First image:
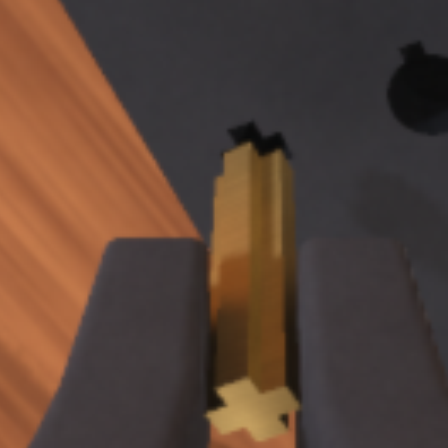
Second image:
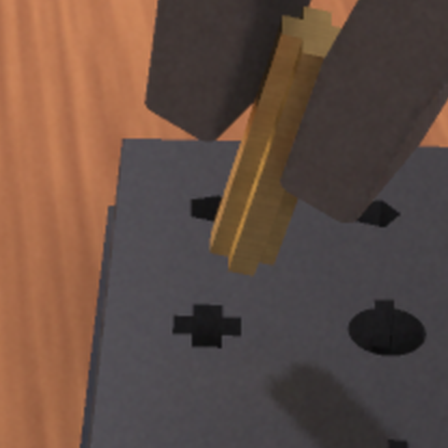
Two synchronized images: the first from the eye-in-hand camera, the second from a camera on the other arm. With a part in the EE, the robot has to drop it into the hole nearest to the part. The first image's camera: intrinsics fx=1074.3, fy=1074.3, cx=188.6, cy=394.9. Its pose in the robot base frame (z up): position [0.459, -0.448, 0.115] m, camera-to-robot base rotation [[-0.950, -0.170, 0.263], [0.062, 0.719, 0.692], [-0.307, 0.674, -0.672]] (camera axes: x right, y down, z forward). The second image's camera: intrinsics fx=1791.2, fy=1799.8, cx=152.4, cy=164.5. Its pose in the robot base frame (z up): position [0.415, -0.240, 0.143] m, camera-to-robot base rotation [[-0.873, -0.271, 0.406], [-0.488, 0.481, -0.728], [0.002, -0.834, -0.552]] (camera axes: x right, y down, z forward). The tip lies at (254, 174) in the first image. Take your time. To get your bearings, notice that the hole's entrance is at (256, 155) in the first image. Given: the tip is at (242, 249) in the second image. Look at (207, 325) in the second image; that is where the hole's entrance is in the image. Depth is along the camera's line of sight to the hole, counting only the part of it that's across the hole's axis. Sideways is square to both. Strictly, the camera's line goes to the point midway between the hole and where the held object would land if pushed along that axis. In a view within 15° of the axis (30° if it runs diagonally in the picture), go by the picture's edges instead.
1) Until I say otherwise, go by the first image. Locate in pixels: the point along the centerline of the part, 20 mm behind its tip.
(253, 307)
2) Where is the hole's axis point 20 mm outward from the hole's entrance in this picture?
(202, 261)
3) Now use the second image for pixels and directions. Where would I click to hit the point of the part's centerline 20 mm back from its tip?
(286, 121)
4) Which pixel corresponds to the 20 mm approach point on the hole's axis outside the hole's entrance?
(210, 180)
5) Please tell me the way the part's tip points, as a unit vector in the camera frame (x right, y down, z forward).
[-0.20, 0.70, 0.68]
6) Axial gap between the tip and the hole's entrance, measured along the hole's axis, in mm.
9.3 mm
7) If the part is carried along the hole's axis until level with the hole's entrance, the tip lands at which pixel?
(239, 315)
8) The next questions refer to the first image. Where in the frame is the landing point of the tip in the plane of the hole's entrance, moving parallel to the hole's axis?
(277, 128)
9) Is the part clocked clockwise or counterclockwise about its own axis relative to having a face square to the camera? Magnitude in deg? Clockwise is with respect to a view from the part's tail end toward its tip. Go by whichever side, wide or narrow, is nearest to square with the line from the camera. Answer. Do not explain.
28° counterclockwise
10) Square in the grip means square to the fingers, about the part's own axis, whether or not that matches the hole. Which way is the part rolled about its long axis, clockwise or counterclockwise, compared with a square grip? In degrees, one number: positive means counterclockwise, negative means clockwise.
28
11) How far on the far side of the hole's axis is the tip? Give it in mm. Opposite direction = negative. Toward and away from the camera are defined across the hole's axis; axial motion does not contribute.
-4.2
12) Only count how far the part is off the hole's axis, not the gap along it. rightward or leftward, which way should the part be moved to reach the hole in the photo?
leftward
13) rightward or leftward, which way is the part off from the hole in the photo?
rightward
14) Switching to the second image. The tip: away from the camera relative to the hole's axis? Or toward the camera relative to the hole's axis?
Away
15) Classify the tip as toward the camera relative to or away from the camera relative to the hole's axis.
Away
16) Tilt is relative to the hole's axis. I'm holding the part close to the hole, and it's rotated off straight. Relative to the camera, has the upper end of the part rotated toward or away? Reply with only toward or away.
toward
